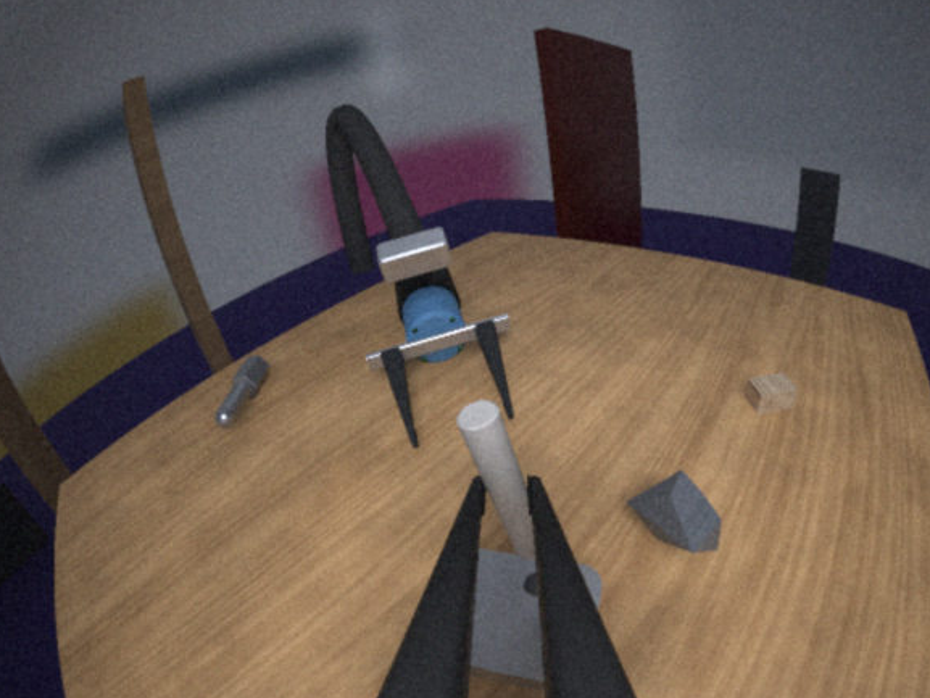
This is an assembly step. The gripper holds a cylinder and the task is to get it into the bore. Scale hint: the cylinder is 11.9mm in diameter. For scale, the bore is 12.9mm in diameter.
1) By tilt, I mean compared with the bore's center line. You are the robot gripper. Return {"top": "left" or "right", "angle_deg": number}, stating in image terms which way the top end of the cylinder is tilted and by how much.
{"top": "left", "angle_deg": 7}
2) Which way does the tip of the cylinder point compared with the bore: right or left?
Right
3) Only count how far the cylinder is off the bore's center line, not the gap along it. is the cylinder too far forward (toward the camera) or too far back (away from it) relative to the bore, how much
too far forward, 5.8 mm
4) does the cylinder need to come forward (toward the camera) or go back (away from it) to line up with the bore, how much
back, 5.8 mm
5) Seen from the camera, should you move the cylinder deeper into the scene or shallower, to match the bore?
Deeper
